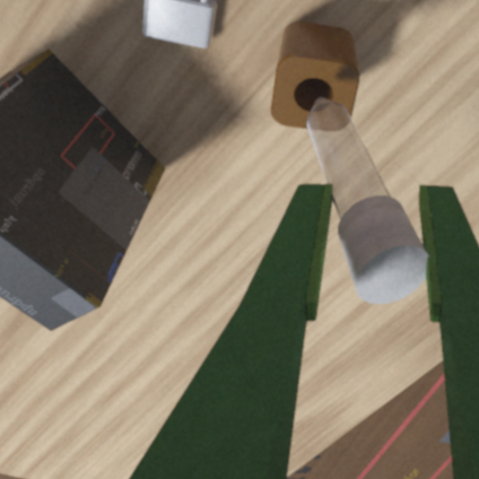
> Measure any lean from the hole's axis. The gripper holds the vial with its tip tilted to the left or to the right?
The tip is tilted to the left.
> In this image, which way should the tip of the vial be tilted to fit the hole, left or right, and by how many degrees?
Right, 12 degrees
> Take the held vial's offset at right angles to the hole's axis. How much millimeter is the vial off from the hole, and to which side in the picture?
2.3 mm to the right
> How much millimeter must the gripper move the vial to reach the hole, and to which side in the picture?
2.3 mm to the left
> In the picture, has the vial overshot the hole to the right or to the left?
It has overshot to the right.
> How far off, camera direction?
3.1 mm too close to the camera.
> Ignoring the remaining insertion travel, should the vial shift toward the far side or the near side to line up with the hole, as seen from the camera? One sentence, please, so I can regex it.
It should shift toward the far side.
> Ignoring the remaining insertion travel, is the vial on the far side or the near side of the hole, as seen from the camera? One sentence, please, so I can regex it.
It is on the near side.
